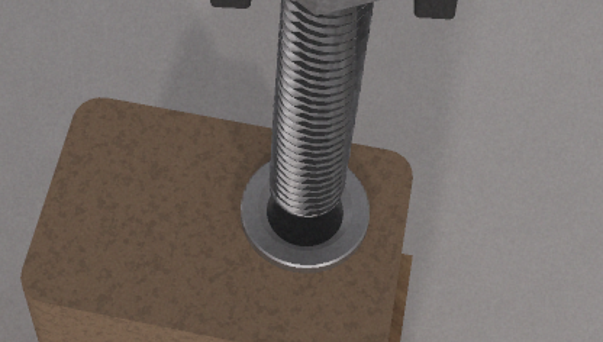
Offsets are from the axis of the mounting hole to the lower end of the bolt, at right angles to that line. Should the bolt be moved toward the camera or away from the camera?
toward the camera

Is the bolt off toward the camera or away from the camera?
away from the camera
